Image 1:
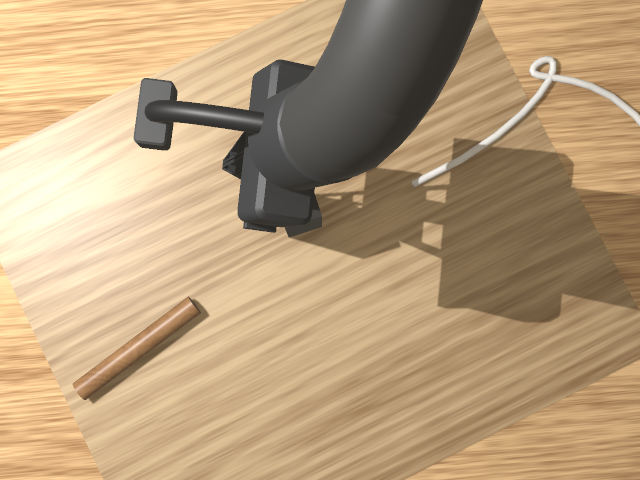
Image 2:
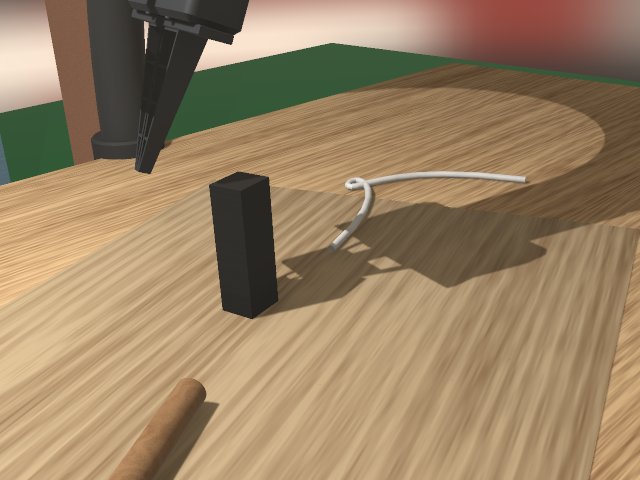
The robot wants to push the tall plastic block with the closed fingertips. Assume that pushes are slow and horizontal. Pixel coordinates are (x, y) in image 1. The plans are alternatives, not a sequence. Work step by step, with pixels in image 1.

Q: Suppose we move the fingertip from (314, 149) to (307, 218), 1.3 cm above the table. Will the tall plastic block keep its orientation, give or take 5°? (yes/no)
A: Center of mass: (299, 212)
Looking along the push, its line passes 0.7 cm left of the center of mass.
Pushing on the left turns it clockwise.
Answer: no

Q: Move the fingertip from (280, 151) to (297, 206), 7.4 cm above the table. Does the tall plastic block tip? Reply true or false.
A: Center of mass: (299, 212)
The push is 7.4 cm up, and the edge of the base is 1.4 cm past the center of mass.
Tipping takes table friction over about 0.2, and most tables have more.
Answer: true

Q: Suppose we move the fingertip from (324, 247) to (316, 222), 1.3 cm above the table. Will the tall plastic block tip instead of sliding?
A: Center of mass: (299, 212)
The push is 1.3 cm up, and the edge of the base is 1.7 cm past the center of mass.
Tipping takes table friction over about 1.3, and most tables have less.
Answer: No.

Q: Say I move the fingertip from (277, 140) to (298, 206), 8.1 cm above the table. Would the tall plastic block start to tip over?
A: Center of mass: (299, 212)
The push is 8.1 cm up, and the edge of the base is 1.4 cm past the center of mass.
Tipping takes table friction over about 0.2, and most tables have more.
Answer: Yes.

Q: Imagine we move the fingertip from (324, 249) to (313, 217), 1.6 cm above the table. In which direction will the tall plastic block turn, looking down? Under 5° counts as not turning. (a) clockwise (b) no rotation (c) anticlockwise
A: Center of mass: (299, 212)
Looking along the push, its line passes 1.1 cm right of the center of mass.
Pushing on the right turns it counterclockwise.
Answer: c
